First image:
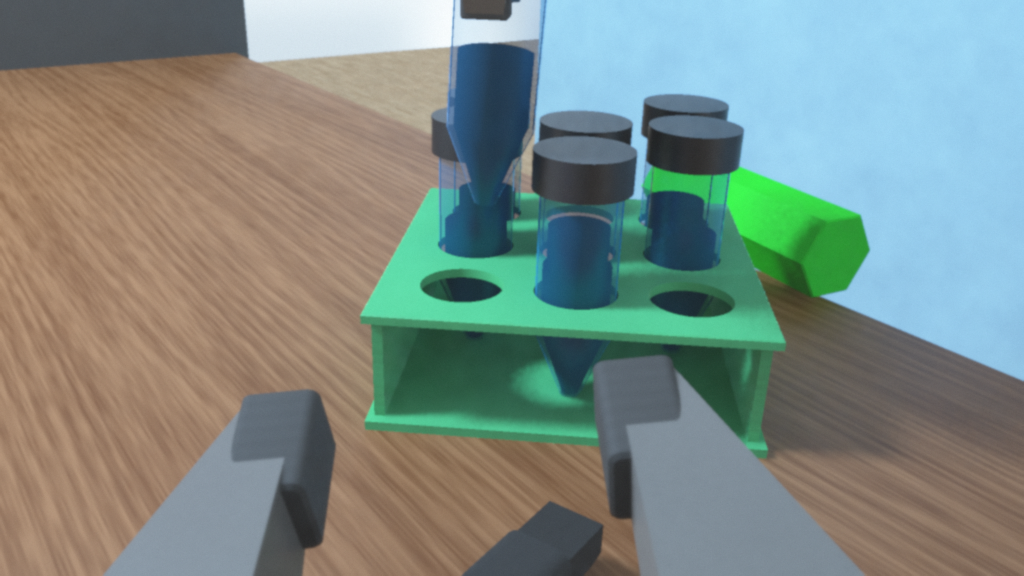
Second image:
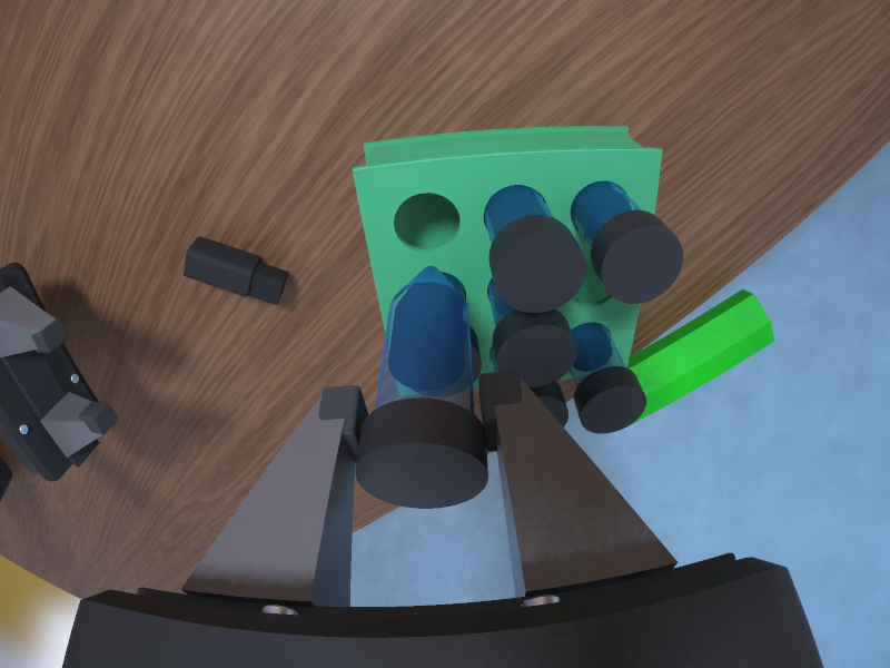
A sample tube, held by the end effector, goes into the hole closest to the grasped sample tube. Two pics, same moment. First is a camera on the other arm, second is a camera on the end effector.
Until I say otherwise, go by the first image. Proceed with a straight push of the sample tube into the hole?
No. Tilt the sample tube's rear end 2.9 degrees to the left and 3.4 degrees further from the camera, pivoting on its tip. Move the sample tube 6.1 mm to the left. Then guide it straight in.
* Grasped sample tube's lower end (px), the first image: (484, 202)
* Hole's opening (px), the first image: (462, 284)
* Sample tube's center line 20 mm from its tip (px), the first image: (490, 131)
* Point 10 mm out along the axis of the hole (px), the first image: (462, 252)
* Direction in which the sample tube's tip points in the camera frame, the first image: [-0.08, 0.89, 0.45]
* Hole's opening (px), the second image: (427, 223)
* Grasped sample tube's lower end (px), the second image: (430, 273)
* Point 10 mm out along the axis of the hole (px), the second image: (427, 235)
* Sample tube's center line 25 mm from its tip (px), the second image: (428, 324)
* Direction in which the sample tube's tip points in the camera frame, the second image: [0.00, -0.67, 0.74]
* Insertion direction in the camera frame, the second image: [-0.05, -0.63, 0.78]
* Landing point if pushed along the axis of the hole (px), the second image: (429, 238)
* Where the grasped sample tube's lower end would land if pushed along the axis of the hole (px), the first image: (483, 285)
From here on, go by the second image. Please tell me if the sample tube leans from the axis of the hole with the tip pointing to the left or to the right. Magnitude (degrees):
Right, 2.7 degrees
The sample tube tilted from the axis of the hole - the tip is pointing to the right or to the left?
Right
